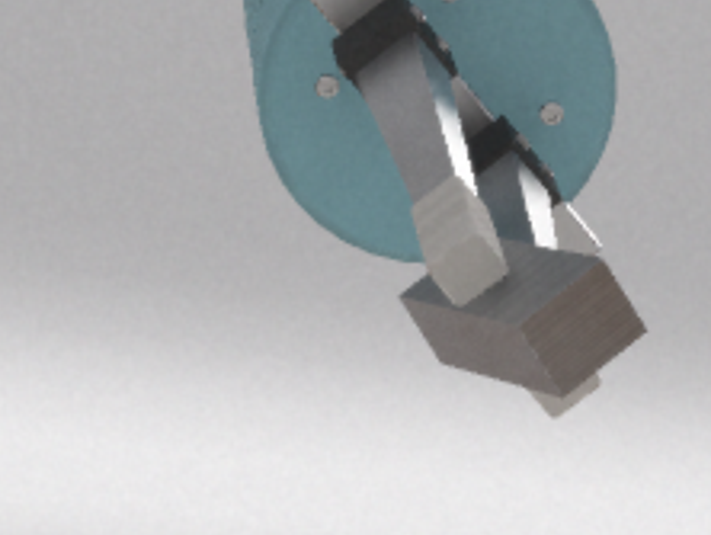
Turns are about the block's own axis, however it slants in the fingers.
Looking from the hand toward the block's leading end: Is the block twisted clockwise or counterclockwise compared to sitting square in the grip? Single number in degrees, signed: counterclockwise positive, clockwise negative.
7.8
